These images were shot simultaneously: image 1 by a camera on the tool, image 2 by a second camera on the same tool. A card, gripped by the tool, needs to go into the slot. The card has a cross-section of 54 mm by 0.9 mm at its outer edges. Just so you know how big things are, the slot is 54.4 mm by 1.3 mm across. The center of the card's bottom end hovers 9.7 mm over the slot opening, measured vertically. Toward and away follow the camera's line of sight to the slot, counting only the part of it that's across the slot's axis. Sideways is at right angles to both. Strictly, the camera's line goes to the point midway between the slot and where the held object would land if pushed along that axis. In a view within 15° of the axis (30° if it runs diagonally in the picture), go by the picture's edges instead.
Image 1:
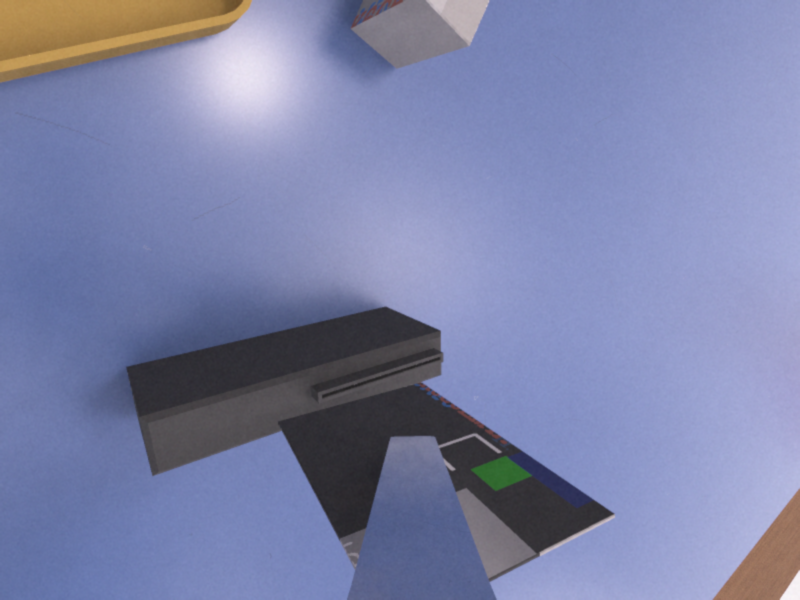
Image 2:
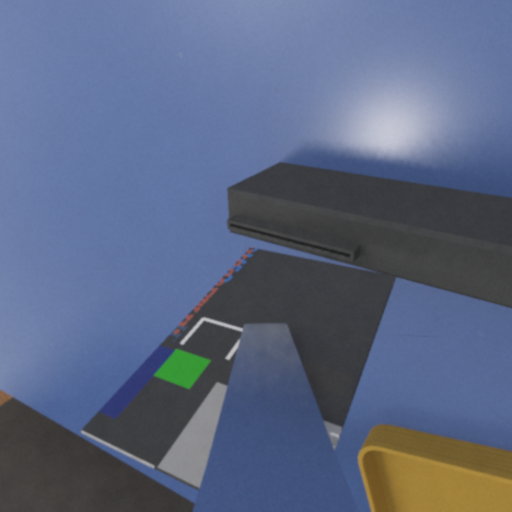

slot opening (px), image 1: (386,376)
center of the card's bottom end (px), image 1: (354,401)
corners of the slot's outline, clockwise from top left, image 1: (324,394), (438,357), (438,360), (324,397)
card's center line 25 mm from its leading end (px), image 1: (383,431)
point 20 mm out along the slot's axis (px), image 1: (416,395)
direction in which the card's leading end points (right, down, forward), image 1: [-0.45, -0.18, 0.88]
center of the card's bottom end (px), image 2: (318,261)
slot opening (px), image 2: (284,239)
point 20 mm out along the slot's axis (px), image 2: (257,260)
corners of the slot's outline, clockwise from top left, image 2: (231,224), (347,253), (347,257), (232,226)
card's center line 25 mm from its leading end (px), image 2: (291,302)
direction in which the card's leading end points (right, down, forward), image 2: [0.45, -0.39, 0.80]
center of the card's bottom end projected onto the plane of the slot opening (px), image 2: (329,250)
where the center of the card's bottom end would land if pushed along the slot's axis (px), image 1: (341,391)
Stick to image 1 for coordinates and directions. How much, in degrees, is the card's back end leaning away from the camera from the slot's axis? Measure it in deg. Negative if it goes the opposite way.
-8
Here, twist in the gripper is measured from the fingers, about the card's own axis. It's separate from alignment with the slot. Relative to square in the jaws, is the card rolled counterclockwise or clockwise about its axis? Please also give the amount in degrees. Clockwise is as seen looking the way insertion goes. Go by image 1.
1 deg counterclockwise
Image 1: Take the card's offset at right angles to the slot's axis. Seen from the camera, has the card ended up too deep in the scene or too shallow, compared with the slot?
Too shallow
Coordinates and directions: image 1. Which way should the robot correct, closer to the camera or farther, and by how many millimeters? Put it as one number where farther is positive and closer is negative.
+13.0 mm
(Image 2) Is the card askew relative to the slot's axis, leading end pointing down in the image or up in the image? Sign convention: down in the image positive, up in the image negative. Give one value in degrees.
-8
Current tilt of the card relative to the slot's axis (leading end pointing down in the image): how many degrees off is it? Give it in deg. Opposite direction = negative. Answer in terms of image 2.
-8
